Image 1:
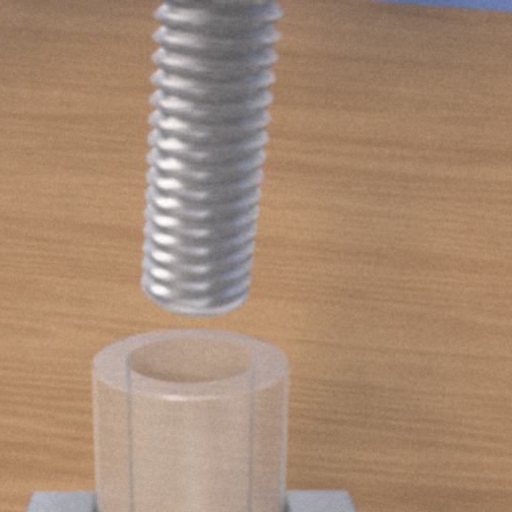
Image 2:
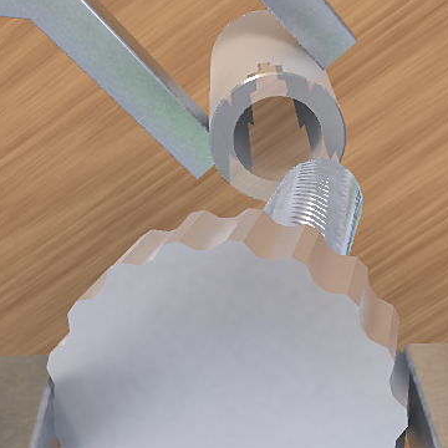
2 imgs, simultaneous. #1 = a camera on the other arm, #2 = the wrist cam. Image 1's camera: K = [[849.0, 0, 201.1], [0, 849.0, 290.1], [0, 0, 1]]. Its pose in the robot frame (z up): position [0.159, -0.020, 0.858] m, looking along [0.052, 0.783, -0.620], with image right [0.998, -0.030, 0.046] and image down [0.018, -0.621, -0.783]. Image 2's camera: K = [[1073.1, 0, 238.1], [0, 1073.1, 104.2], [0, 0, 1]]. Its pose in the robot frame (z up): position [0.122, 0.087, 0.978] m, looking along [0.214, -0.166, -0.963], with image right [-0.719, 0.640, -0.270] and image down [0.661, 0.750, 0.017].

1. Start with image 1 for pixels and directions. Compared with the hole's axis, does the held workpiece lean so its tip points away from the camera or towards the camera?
away

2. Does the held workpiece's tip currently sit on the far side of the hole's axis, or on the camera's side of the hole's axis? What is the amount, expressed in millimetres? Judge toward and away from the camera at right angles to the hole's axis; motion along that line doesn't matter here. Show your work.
Image 1: tip at (194, 291), hole at (190, 358)
Image 2: tip at (321, 197), hole at (277, 139)
Let g be the gap along the axis, d the offset away from image 1's camera, and s the offset to the right in image 1
s ≈ 0.6 mm
In image 1 it looks 9.7 mm out along the axis: 0.94 g + 0.35 d = 9.7
In image 2 it looks 12.2 mm out along the axis: 0.32 g + 0.8 d + 0.51 s = 12.2
Solving: g = 5.6 mm, d = 12.6 mm
=> 12.6 mm to the far side

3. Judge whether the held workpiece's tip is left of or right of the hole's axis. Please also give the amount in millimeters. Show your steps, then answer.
Tip at (194, 291), hole at (190, 358)
Gap along the axis ≈ 5.7 mm
Pushed straight in, it lands at (195, 329)
Its miss has a component of 4.6 px right
Scale that way ≈ 7.16 px/mm
Offset = 4.6 / 7.16 = 0.6 mm
=> 0.6 mm right
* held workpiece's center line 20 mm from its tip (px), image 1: (205, 160)
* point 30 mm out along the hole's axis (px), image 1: (189, 129)
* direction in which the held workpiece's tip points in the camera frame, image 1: [-0.08, 0.87, 0.48]
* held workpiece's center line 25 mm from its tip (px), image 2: (303, 235)
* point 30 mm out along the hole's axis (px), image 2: (287, 197)
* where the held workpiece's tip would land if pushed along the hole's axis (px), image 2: (318, 186)

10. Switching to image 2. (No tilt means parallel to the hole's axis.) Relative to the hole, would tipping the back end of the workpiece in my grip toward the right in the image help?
Yes

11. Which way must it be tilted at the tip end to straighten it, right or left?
left

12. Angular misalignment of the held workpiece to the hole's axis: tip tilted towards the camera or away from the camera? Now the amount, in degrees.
9° away
